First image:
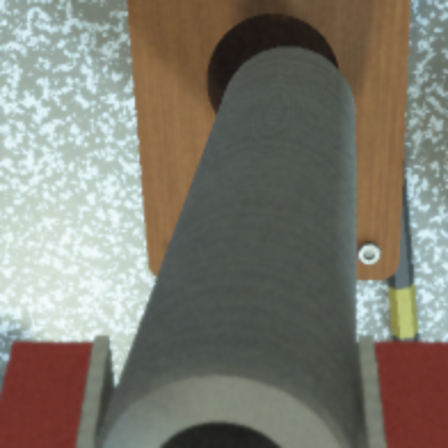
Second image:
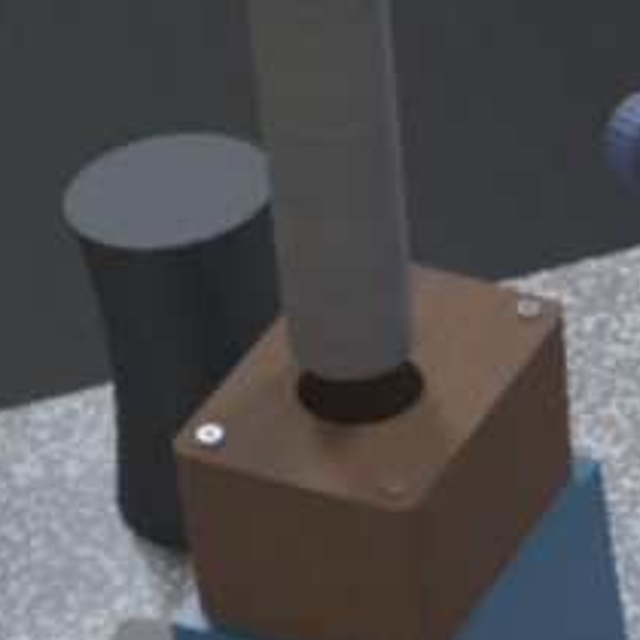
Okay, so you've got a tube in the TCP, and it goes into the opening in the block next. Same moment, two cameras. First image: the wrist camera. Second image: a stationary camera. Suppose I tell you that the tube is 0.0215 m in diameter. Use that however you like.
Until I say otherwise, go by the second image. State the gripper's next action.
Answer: Tilt the tube's tail end 3 deg away from the viewer, pivoting on its tip. Move the tube 0.5 mm to the right and 4.1 mm toward the viewer. Then guide it straight in.
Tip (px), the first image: (288, 115)
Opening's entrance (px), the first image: (273, 82)
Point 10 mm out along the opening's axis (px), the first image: (271, 101)
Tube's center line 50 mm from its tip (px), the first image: (268, 227)
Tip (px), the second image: (351, 339)
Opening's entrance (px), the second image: (360, 386)
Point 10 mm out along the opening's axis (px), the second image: (355, 339)
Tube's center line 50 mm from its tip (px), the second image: (327, 95)
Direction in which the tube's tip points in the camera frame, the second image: [-0.06, 0.69, 0.72]
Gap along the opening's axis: 7.1 mm
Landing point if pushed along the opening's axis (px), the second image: (355, 372)
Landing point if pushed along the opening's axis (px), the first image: (289, 102)
